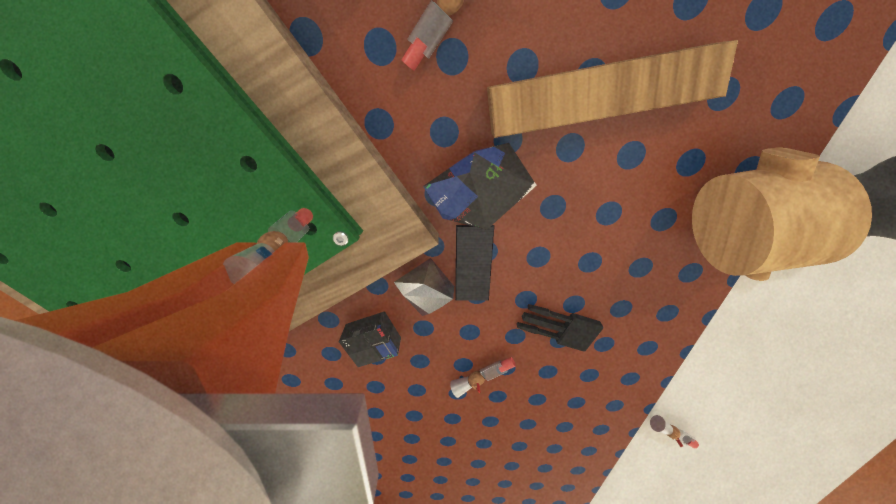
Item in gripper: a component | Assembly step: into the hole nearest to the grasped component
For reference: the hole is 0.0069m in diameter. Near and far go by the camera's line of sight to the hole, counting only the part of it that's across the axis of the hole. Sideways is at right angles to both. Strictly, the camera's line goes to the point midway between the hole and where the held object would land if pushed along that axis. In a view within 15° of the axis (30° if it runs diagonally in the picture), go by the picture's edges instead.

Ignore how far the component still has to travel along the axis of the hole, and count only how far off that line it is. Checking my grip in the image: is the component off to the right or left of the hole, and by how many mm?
Left, 5 mm

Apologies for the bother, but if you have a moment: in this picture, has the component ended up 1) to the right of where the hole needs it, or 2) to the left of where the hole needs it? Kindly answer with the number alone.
2

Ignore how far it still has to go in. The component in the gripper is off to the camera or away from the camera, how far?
To the camera, 7 mm.
